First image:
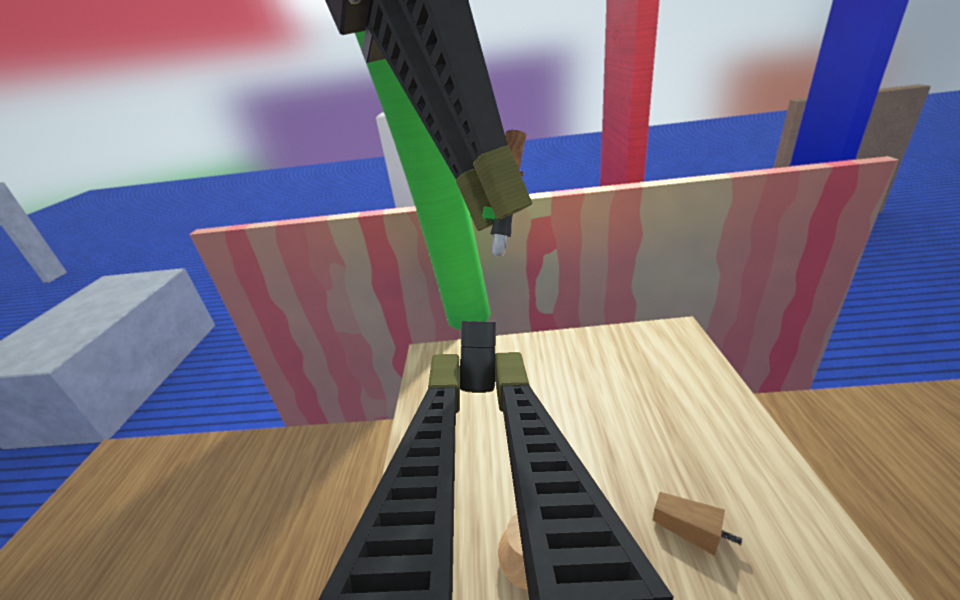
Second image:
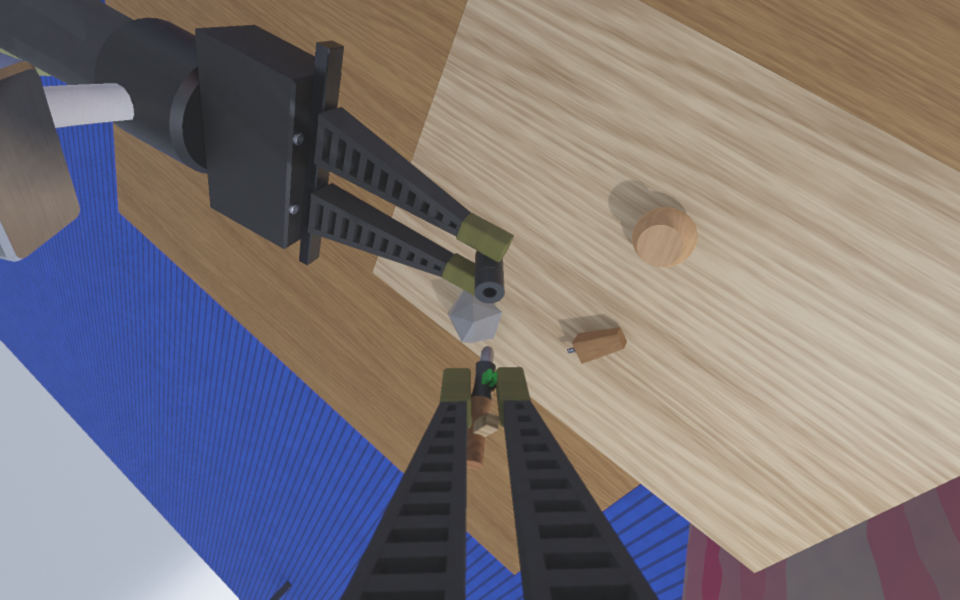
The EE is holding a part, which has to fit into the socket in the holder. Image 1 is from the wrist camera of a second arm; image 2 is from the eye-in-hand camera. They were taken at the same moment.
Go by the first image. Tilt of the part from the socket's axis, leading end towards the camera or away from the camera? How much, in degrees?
5.1 degrees away

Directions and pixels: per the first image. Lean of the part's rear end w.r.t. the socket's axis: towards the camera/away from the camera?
Towards

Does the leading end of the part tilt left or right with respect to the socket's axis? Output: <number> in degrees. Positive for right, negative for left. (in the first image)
-7.2

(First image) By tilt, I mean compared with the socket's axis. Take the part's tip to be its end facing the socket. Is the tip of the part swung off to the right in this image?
No.

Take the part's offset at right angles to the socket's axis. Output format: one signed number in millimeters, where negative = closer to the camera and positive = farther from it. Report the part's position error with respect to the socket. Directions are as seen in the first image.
2

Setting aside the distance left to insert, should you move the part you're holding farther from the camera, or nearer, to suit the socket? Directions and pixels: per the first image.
Nearer
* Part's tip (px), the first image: [497, 256]
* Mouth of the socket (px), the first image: [478, 321]
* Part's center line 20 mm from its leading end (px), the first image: [505, 200]
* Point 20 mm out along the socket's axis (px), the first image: [480, 264]
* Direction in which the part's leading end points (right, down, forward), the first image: [-0.15, 0.99, 0.05]
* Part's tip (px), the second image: [488, 348]
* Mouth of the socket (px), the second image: [489, 293]
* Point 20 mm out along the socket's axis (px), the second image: [490, 331]
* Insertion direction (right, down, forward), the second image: [0.00, -0.72, 0.70]
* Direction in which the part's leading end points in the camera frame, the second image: [0.13, -0.77, 0.63]
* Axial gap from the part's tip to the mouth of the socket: 23 mm
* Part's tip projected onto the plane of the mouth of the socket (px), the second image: [487, 303]
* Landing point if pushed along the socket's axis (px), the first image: [495, 321]

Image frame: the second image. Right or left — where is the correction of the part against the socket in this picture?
Right

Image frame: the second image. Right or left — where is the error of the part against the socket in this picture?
Left

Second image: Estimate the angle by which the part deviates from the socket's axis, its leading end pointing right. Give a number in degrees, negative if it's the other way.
+7.6

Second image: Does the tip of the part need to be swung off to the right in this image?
No.
